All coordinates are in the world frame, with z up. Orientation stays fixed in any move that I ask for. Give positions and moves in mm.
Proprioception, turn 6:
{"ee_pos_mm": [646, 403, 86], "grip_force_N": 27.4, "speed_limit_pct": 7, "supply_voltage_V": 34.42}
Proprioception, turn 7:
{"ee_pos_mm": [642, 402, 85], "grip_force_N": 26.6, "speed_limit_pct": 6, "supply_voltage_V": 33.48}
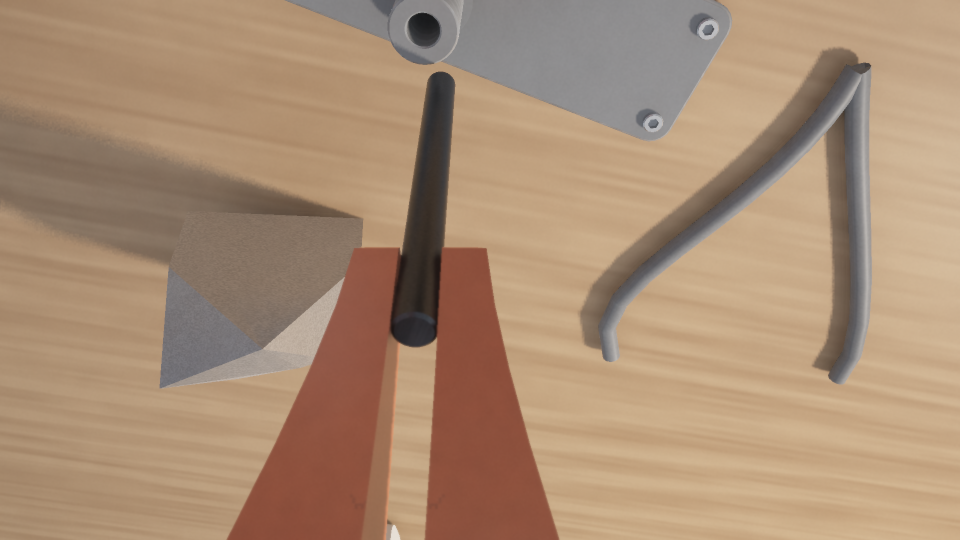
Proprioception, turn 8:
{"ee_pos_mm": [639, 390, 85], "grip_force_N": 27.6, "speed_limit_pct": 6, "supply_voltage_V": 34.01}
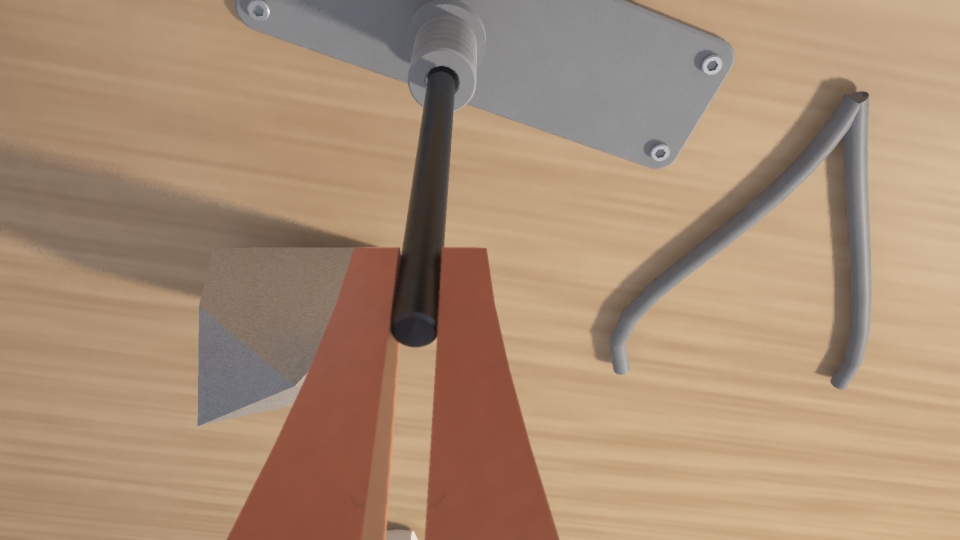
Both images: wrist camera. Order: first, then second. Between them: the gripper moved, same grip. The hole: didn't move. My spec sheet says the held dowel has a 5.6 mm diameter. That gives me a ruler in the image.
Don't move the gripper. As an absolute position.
[639, 390, 85]
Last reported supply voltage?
34.01 V
